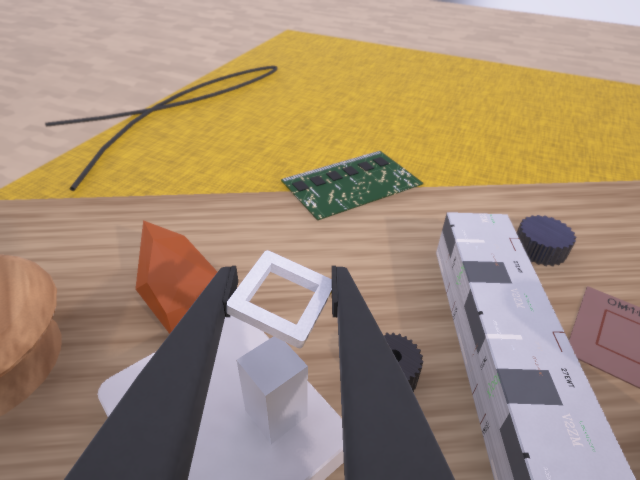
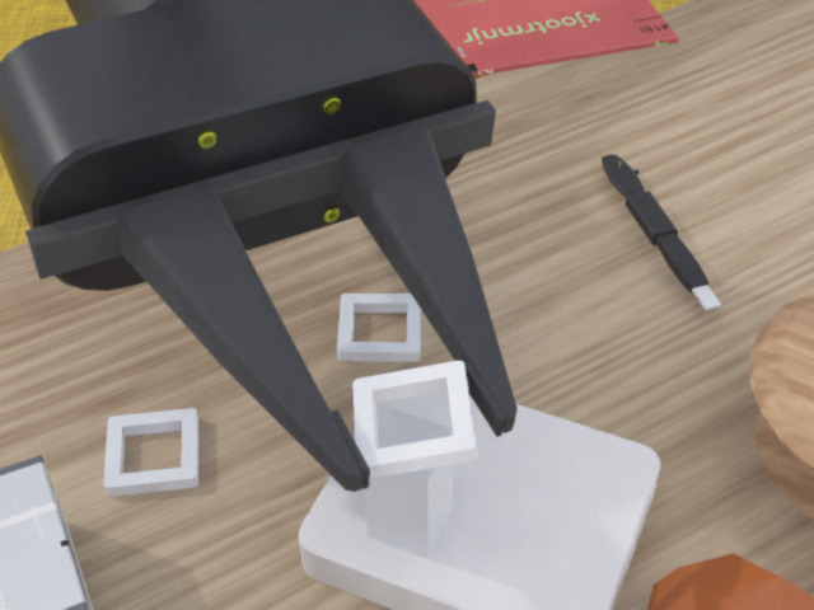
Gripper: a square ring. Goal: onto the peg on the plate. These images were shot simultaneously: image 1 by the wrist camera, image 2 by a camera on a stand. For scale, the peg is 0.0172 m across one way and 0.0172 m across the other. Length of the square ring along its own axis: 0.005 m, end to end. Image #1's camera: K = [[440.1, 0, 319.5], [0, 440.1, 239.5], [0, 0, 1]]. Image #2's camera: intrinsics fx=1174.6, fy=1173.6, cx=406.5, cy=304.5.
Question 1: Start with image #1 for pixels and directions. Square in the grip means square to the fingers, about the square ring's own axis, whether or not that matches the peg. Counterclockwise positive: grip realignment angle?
+23°

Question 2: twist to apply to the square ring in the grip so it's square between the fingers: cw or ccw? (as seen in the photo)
ccw

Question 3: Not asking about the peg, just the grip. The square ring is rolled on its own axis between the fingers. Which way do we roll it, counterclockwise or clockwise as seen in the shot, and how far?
Counterclockwise, 23°

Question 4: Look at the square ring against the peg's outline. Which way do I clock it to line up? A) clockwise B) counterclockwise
A

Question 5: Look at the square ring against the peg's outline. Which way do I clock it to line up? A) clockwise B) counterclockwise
A

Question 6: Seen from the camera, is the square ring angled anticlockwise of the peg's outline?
Yes

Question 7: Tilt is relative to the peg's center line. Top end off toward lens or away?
toward

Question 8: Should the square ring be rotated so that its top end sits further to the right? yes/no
no

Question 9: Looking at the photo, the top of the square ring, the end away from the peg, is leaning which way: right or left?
right

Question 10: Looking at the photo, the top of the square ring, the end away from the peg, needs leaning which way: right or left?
left

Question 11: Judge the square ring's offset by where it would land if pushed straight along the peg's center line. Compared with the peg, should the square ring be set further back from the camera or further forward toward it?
Further forward

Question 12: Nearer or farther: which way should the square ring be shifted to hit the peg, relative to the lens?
Nearer

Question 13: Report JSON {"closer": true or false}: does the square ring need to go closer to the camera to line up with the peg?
{"closer": true}

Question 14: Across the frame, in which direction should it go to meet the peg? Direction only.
left

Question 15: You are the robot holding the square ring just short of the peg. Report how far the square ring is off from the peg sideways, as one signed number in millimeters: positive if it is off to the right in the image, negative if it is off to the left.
+4.6 mm

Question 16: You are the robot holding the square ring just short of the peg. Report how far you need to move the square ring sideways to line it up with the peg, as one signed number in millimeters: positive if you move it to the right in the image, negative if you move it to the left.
-4.6 mm
